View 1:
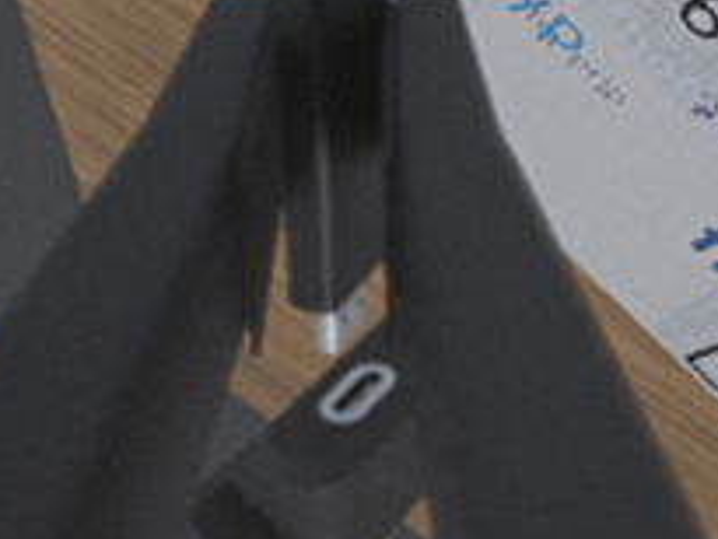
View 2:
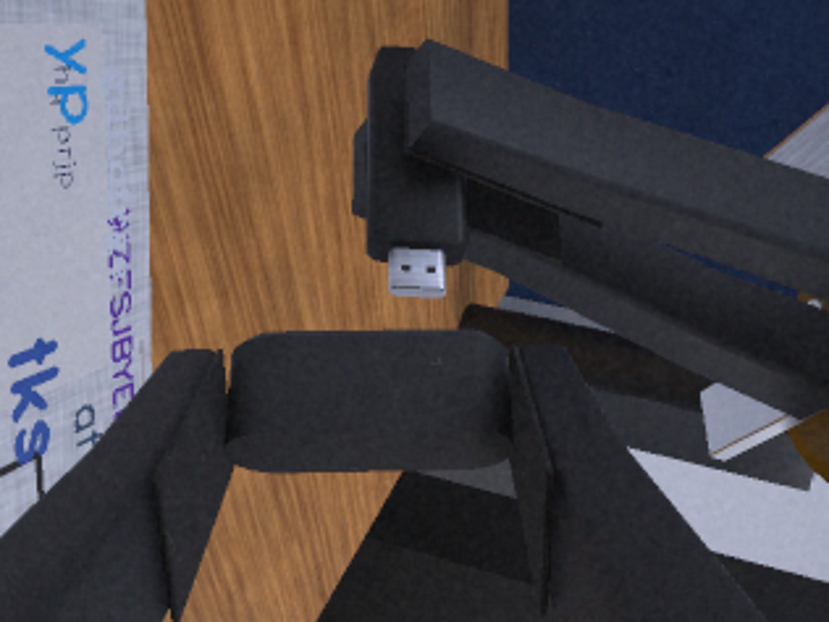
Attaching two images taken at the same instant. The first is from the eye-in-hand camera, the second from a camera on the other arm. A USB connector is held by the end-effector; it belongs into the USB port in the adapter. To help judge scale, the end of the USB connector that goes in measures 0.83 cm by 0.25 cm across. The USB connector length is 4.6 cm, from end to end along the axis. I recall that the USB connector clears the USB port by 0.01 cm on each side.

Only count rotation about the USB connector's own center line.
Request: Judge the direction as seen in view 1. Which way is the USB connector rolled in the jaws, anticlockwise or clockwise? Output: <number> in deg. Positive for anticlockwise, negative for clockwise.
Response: -24
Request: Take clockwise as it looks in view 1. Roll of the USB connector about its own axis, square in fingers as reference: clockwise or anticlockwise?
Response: Clockwise
